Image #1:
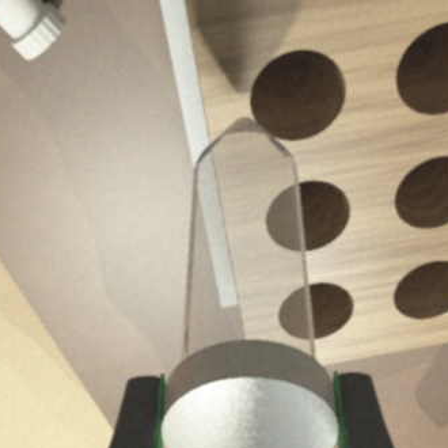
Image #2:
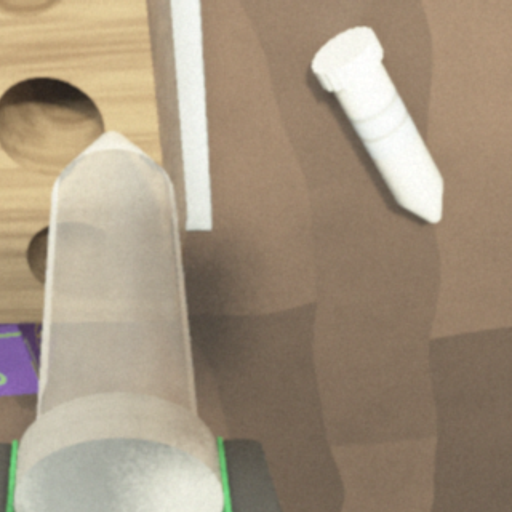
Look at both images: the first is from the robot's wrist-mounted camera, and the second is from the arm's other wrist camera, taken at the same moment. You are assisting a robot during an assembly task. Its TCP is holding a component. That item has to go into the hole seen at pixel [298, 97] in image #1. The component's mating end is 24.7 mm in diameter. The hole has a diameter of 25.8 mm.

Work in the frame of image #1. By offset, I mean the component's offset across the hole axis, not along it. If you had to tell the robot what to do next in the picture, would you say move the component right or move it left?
I'd say move it right.

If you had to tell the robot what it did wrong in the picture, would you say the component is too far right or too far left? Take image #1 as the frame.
I'd say it's too far left.

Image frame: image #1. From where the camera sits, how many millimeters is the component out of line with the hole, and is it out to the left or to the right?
16 mm, to the left

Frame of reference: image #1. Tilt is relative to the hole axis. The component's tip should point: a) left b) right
a

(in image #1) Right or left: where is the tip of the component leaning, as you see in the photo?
right

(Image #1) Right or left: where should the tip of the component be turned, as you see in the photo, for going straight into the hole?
left
